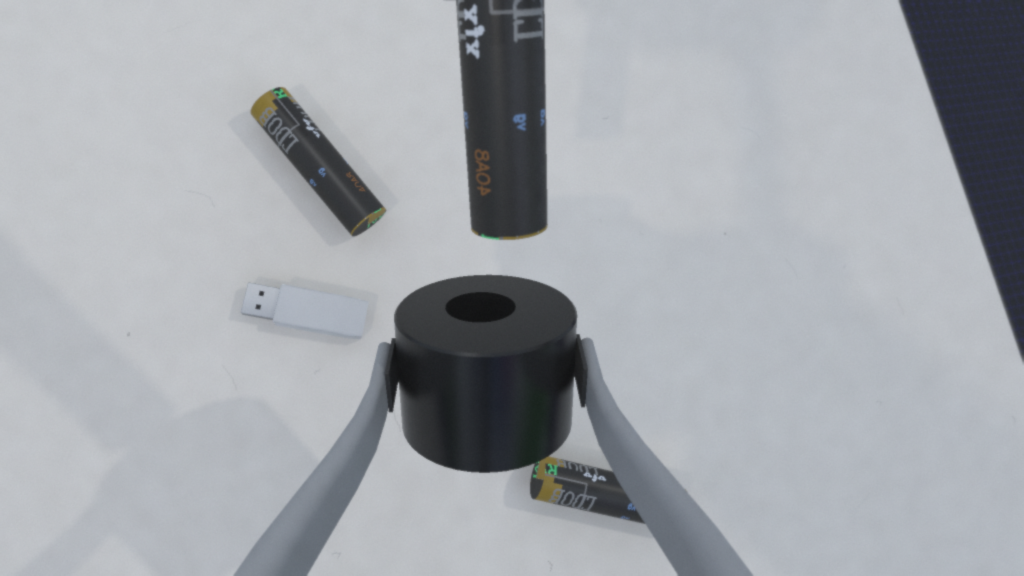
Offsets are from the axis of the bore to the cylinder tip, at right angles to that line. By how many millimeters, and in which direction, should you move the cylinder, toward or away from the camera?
7.2 mm away from the camera

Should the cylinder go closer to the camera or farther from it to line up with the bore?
Farther

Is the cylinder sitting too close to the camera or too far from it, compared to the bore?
Too close

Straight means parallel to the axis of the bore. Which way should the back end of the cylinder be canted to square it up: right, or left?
It should be canted right.

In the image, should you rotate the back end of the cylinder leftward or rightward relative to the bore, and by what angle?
Rightward, 2°

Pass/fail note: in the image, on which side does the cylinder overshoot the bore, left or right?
Right

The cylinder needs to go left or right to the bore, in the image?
Left

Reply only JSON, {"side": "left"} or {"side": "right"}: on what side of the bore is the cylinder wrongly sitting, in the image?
{"side": "right"}
